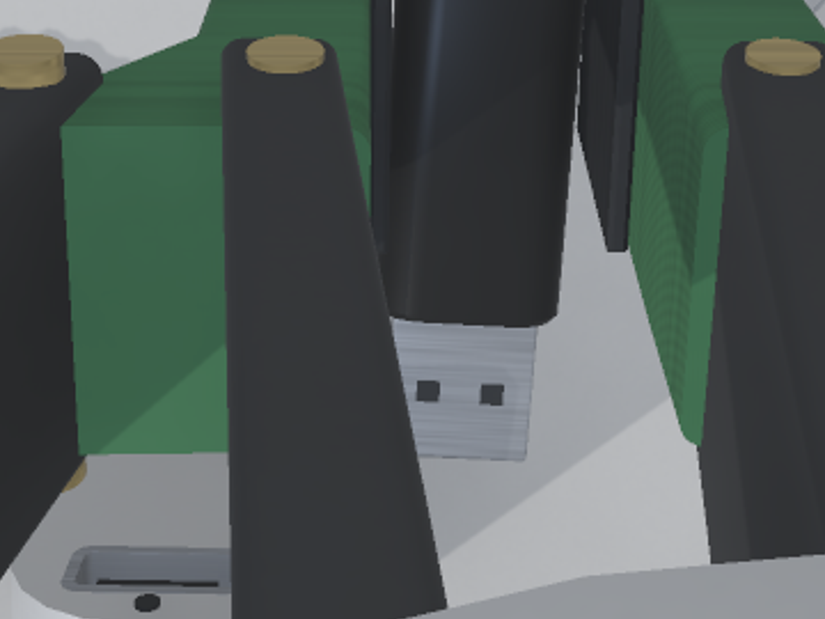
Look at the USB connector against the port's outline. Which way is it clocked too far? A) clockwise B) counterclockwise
B
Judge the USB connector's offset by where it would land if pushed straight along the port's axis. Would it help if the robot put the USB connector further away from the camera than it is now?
No
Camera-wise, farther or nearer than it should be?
Farther
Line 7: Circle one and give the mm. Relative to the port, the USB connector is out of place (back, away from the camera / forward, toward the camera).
Back, away from the camera, 7.0 mm
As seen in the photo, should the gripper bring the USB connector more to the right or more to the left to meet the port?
It should bring it more to the left.
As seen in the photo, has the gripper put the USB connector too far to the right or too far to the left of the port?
It has put it too far to the right.
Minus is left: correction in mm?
-23.8 mm
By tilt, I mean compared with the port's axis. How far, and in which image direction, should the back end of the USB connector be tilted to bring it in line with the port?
3° to the left
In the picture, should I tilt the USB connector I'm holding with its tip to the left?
No
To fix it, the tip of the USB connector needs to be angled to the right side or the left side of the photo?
It needs to be angled to the right side.
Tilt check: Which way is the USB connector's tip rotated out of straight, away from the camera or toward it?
The tip is rotated 6° toward the camera.
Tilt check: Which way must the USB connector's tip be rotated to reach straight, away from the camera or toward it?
The tip must be rotated 6° away from the camera.
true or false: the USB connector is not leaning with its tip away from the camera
true
